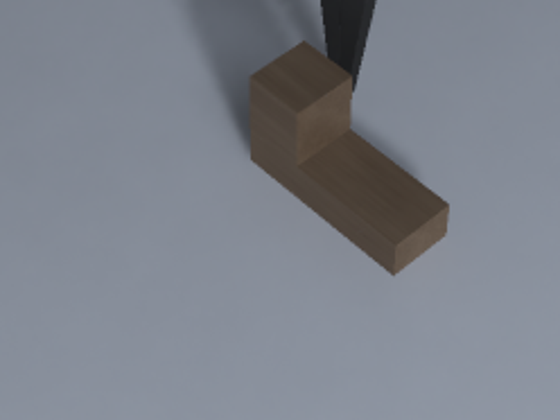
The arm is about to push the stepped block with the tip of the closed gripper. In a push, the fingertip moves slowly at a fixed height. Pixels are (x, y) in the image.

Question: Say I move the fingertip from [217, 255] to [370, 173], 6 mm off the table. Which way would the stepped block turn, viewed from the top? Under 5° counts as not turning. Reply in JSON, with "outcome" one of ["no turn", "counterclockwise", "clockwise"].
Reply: {"outcome": "counterclockwise"}
